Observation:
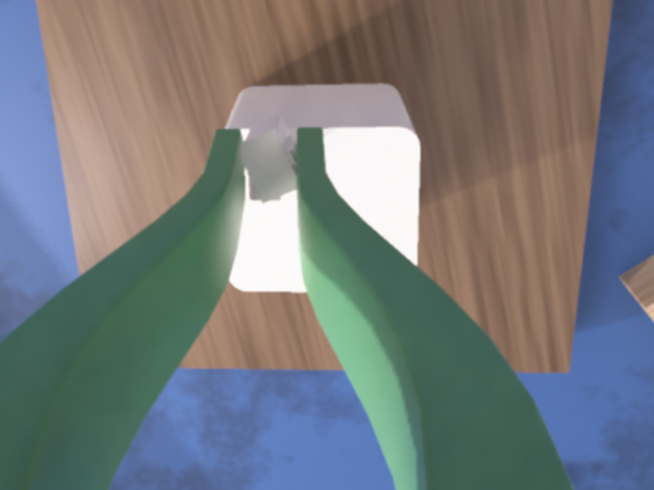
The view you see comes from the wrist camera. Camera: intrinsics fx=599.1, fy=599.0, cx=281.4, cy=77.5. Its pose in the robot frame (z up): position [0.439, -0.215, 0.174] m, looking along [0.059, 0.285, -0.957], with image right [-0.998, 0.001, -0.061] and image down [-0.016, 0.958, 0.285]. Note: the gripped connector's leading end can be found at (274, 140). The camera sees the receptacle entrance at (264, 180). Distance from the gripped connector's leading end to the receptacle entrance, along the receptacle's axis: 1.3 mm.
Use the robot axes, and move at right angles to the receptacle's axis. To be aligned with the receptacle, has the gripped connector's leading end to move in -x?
no

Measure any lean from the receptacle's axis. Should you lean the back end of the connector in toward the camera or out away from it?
away

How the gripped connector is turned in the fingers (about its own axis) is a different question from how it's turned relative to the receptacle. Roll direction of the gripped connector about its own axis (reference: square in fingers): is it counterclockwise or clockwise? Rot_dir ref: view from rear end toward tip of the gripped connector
counterclockwise

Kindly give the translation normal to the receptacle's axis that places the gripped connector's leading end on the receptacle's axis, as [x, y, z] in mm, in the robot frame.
[2.5, 10.6, 0.0]

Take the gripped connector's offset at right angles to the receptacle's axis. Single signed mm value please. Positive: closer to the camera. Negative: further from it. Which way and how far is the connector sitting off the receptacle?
11

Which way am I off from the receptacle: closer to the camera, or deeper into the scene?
Closer to the camera.

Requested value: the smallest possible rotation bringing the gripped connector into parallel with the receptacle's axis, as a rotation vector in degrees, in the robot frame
[-11, 2, 0]

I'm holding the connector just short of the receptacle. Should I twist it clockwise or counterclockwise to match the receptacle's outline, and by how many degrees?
Clockwise, 22 degrees.

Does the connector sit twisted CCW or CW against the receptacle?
It sits twisted 22° CCW.

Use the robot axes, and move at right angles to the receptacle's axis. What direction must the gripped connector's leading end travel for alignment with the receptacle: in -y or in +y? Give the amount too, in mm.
11 mm +y

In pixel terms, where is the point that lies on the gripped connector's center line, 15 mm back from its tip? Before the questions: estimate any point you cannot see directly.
(271, 155)

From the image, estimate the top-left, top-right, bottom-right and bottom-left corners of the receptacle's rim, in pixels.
(246, 159), (280, 158), (282, 200), (249, 201)

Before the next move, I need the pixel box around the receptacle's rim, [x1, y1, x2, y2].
[246, 158, 282, 201]

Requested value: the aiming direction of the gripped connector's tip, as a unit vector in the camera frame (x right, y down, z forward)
[0.03, -0.10, 0.99]

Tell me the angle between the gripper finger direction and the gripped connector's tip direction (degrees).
15

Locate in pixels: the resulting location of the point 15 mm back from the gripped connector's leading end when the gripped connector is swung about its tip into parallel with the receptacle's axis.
(269, 168)

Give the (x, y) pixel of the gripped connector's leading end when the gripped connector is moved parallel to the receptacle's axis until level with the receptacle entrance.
(275, 137)

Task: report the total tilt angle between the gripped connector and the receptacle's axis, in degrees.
11
